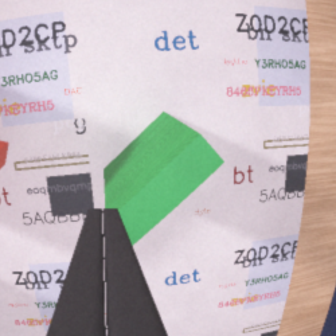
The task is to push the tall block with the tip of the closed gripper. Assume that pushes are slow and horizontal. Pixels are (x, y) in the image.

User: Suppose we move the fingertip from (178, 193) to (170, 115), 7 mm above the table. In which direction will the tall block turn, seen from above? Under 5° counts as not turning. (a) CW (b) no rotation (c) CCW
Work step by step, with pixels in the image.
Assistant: In the image, it goes mostly up.
The center of mass is at (151, 166). Projected to the push's height, it's at (143, 151).
The push's line passes right of the center of mass.
Pushing up, right of the center of mass, turns it counterclockwise.
Answer: c
